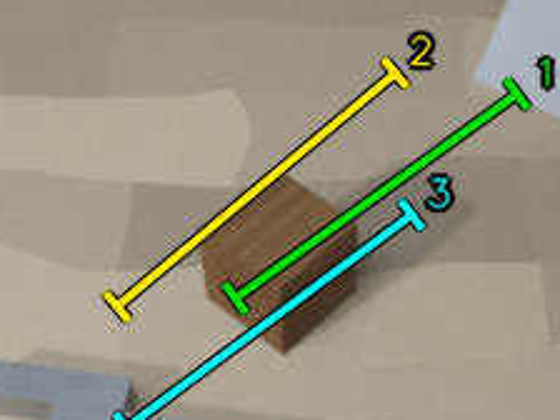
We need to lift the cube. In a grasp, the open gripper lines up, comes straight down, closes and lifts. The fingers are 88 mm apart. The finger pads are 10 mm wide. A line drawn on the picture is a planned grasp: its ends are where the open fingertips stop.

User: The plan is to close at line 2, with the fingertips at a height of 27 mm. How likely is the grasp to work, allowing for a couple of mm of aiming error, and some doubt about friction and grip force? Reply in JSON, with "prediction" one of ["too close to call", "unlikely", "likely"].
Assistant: {"prediction": "unlikely"}
